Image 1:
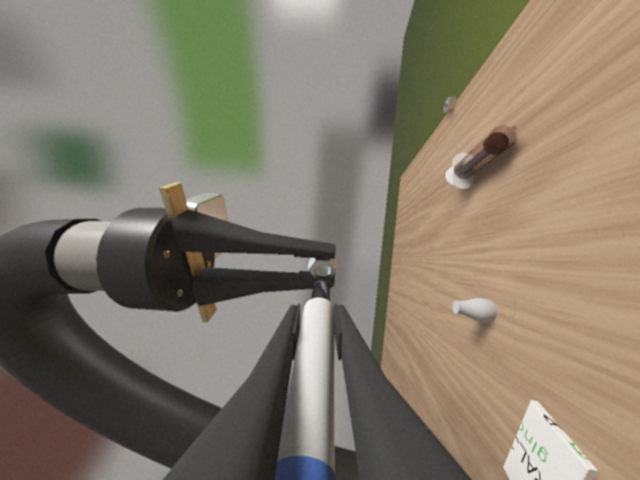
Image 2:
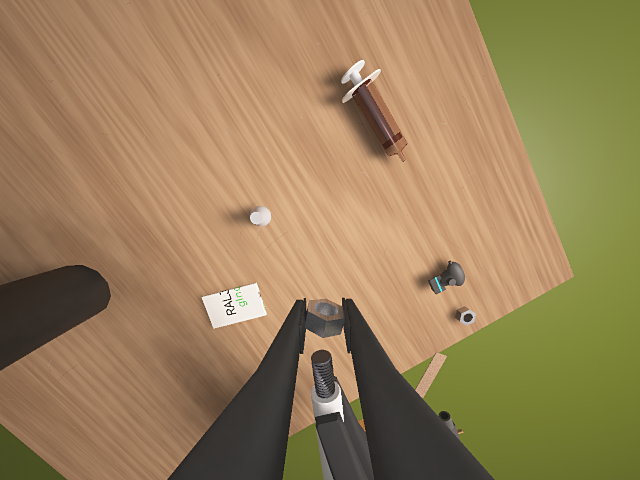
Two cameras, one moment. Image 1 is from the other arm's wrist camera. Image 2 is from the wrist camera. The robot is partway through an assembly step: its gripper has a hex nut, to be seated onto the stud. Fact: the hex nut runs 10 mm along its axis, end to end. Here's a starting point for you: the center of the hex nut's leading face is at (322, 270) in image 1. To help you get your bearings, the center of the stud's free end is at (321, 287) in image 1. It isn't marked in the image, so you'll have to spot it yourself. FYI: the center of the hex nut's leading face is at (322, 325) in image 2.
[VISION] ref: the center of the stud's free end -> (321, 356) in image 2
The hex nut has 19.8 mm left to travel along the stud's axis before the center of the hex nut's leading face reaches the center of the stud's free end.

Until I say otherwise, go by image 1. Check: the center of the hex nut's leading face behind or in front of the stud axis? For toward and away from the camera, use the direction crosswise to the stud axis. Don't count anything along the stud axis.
in front
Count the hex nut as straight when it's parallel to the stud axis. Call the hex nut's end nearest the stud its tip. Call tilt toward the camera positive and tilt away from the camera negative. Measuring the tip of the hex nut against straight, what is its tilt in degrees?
-17.6°
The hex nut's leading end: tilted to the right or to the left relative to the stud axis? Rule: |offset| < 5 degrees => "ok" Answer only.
ok
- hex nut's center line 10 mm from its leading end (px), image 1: (323, 261)
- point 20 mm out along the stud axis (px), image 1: (322, 273)
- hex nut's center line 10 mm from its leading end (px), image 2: (326, 309)
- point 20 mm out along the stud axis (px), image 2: (317, 325)
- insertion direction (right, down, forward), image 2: [0.11, 0.95, 0.28]
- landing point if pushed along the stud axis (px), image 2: (326, 356)
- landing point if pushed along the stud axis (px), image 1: (321, 284)
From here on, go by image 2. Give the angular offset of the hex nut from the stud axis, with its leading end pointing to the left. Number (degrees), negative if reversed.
17.6
